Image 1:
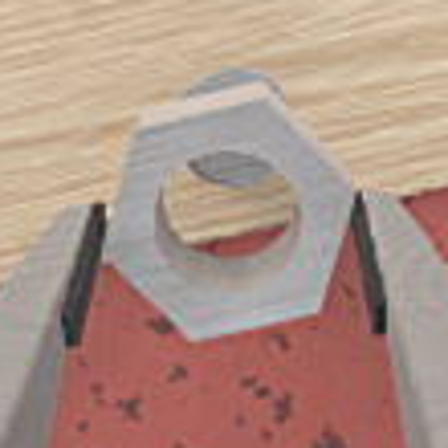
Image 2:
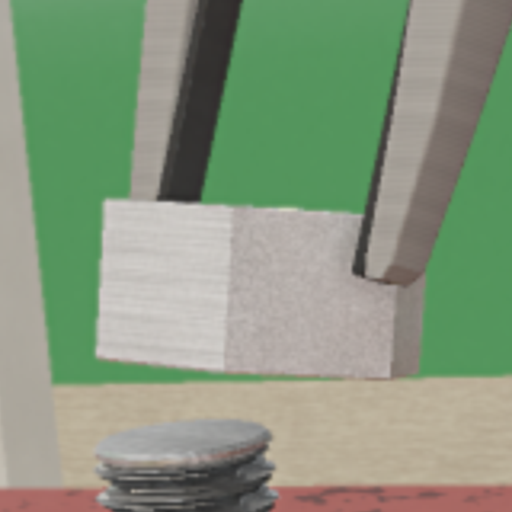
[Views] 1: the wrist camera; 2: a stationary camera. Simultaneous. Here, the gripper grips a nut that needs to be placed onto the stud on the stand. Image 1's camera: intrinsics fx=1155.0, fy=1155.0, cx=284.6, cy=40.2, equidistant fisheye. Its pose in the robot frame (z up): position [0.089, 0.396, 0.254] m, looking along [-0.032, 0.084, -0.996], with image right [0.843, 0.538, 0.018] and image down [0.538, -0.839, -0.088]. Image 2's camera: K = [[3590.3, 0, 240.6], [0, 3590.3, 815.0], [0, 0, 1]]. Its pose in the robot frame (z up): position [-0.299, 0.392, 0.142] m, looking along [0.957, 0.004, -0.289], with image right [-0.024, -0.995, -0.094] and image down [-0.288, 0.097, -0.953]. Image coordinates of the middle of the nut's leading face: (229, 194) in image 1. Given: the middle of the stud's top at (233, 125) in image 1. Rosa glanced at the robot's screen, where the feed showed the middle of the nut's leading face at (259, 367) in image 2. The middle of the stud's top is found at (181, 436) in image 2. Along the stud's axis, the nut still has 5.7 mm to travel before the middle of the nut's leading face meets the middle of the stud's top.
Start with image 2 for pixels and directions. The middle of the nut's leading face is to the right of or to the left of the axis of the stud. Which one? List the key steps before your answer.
Leading end at (259, 367), stud at (181, 436)
Gap along the axis ≈ 5.7 mm
Pushed straight on, it lands at (264, 419)
Its miss has a component of 84.0 px to the right
Scale that way ≈ 9.21 px/mm
Offset = 84.0 / 9.21 = 9.1 mm
Final answer: right
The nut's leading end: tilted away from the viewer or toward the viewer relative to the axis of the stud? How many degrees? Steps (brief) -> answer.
If it were straight, the nut would be seen about 80° from end-on
It's seen about 87° from end-on
Its tail end leans 87 - 80 = 7° away from the viewer, so its leading end points toward the viewer
Final answer: 7 deg toward
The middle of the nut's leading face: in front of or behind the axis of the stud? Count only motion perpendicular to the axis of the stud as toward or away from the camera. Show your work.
Leading end at (259, 367), stud at (181, 436)
Gap along the axis ≈ 5.7 mm
Pushed straight on, it lands at (264, 419)
Its miss has a component of 9.3 px away from the viewer
Scale that way ≈ 1.71 px/mm
Offset = 9.3 / 1.71 = 5.4 mm
Final answer: behind
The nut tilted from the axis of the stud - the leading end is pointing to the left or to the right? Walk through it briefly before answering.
Leading end at (259, 367)
10 mm back along its center line: (265, 274)
If it were straight, that would be at (251, 275)
The difference has a component of 14.6 px to the right
At about 9.24 px/mm, that's 14.6 / 9.24 = 1.6 mm
Its tail end leans asin(1.6 / 10) = 9° that way, so its leading end points to the left
Final answer: left
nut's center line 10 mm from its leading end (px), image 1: (228, 210)
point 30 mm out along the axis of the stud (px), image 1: (226, 122)
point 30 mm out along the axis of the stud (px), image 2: (153, 156)
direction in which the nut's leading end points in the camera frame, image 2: [-0.06, 0.98, 0.17]
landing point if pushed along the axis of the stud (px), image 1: (230, 192)
